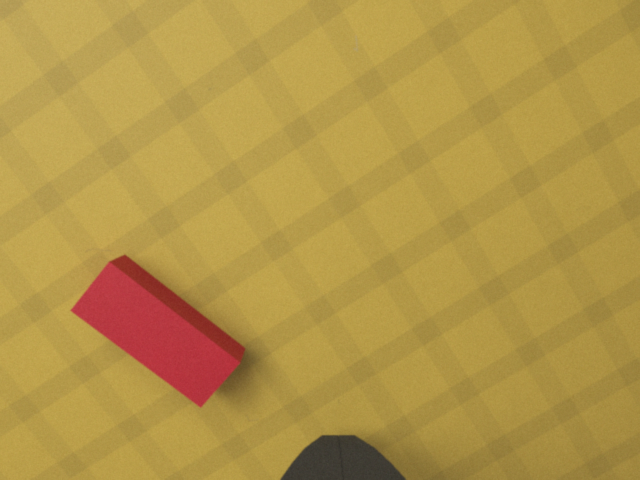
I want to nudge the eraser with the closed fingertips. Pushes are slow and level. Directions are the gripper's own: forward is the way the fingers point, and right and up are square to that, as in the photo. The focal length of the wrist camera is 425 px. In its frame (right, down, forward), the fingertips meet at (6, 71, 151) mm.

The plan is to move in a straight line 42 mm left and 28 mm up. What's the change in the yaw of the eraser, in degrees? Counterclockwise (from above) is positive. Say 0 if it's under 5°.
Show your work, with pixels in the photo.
The push goes from (338, 439) to (216, 363).
In the photo, it goes mostly left.
The center of mass is at (162, 330).
The push's line passes through the center of mass.
Pushing left, through the center of mass, slides it with almost no turn.
Answer: 0

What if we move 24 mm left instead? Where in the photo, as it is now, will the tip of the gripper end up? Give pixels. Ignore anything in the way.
(271, 439)

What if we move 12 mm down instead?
(337, 470)
